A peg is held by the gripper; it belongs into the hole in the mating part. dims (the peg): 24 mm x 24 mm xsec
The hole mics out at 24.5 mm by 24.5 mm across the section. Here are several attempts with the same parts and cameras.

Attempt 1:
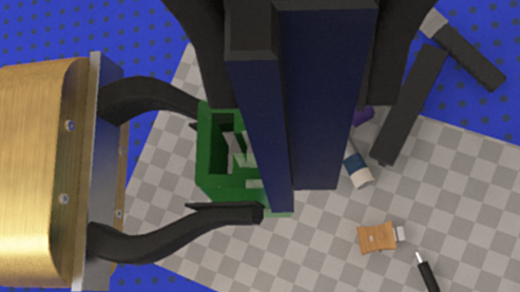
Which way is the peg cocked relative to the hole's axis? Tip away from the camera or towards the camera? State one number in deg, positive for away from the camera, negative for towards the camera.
-3

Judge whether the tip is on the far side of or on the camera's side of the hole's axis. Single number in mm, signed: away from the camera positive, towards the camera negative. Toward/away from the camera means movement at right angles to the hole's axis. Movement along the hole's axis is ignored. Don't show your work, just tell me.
-21
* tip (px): (303, 181)
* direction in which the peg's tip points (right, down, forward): [0.03, 0.19, 0.98]

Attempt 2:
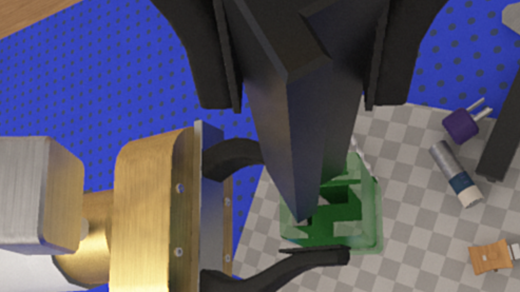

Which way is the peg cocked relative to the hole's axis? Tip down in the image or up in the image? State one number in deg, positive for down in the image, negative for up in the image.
1

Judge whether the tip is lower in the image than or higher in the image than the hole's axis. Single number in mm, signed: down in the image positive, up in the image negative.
0
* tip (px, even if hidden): (309, 181)
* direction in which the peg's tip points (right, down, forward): [0.03, 0.19, 0.98]

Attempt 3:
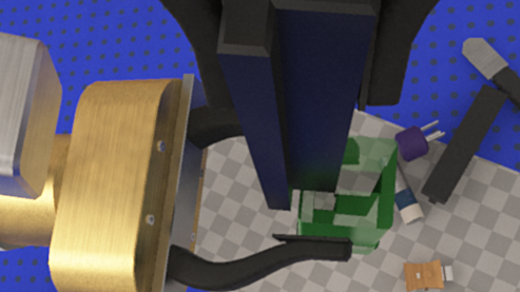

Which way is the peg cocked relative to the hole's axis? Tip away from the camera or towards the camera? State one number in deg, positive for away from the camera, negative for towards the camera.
0

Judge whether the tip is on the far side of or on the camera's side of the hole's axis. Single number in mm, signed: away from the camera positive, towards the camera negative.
-3
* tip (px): (303, 181)
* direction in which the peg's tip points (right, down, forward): [0.03, 0.19, 0.98]

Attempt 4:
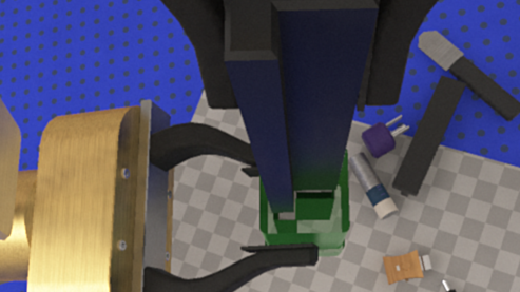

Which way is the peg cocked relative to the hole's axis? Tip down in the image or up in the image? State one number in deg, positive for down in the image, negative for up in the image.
0

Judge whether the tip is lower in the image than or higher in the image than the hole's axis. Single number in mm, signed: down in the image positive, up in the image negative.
0
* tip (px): (303, 181)
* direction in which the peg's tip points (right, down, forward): [0.03, 0.19, 0.98]

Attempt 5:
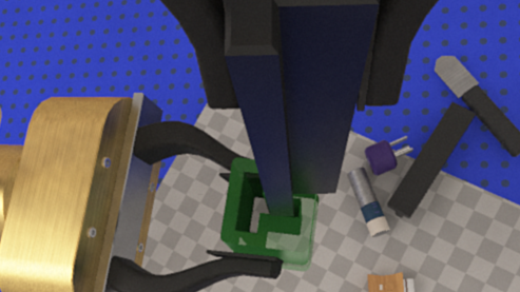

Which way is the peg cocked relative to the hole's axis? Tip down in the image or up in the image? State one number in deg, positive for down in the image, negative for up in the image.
1

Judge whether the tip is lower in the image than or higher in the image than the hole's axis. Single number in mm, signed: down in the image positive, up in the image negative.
-4
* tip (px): (303, 185)
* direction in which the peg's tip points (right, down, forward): [0.03, 0.21, 0.98]

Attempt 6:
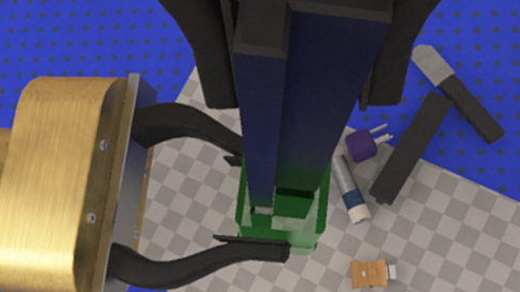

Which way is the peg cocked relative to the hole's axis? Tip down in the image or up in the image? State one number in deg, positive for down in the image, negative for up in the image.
0

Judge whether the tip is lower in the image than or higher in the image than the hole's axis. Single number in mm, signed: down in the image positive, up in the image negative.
0
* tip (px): (285, 179)
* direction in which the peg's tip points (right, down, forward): [-0.05, 0.17, 0.98]

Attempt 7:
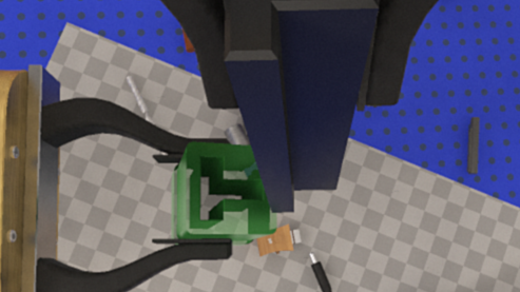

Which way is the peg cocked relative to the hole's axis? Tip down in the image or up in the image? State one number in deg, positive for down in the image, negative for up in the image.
6

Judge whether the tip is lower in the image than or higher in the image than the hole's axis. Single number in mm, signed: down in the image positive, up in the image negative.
-1
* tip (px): (303, 181)
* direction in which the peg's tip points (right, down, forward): [0.03, 0.19, 0.98]

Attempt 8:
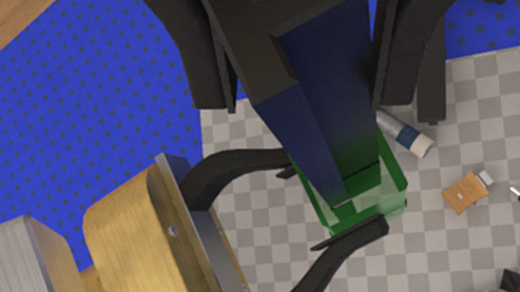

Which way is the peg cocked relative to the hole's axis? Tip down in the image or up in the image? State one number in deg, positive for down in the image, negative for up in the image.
0

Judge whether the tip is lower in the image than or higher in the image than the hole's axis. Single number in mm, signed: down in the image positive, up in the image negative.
0
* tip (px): (345, 166)
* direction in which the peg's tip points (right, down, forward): [0.19, 0.11, 0.98]
